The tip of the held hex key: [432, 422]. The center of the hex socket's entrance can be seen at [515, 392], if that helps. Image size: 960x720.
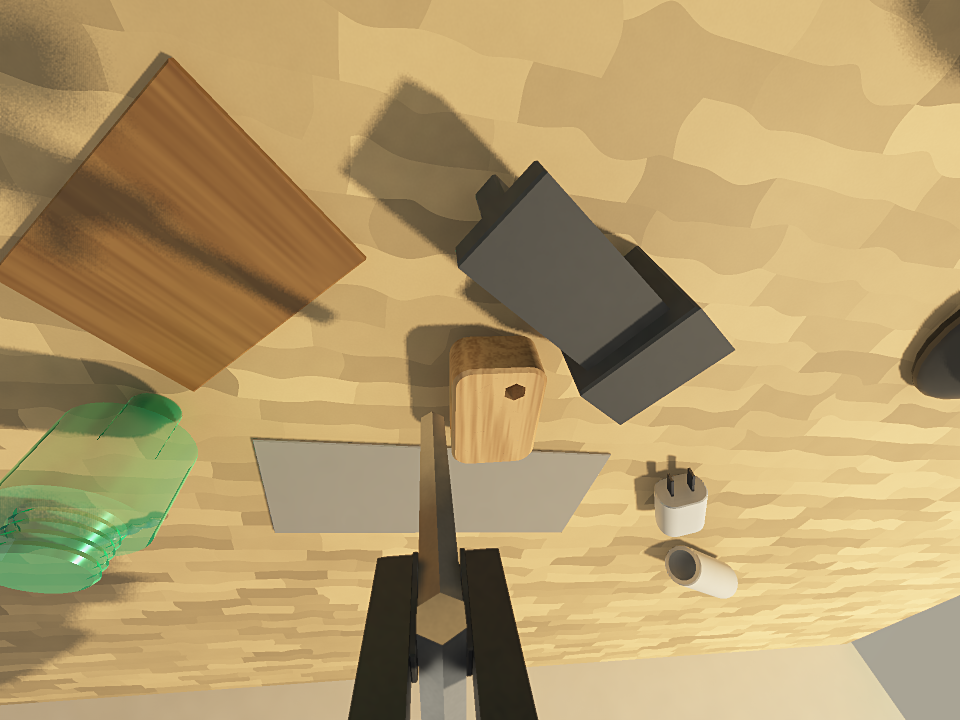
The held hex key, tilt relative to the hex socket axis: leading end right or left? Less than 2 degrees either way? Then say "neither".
left

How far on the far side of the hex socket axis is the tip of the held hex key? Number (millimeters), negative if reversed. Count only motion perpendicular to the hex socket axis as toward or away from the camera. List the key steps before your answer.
Leading end at [432, 422], hex socket at [515, 392]
Gap along the axis ≈ 22.2 mm
Pushed straight in, it lands at [431, 379]
Its miss has a component of 24.3 px to the near side
Scale that way ≈ 1.82 px/mm
Offset = 24.3 / 1.82 = 13.4 mm
Final answer: -13.4

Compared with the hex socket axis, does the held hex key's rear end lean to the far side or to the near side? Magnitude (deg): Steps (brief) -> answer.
If it were straight, the held hex key would be seen about 48° from end-on
It's seen about 28° from end-on
Its rear end leans 48 - 28 = 20° to the near side, so its leading end points to the far side
Final answer: near side, 20 degrees

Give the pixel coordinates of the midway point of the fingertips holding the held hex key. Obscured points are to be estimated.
[439, 563]

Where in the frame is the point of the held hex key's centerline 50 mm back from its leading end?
[436, 526]

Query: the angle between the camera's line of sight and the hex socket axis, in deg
45 degrees

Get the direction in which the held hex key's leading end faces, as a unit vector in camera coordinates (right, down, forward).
[-0.13, -0.32, 0.94]

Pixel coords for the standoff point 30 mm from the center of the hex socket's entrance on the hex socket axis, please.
[529, 451]

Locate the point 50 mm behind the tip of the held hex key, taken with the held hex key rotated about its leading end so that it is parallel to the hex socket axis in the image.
[434, 575]
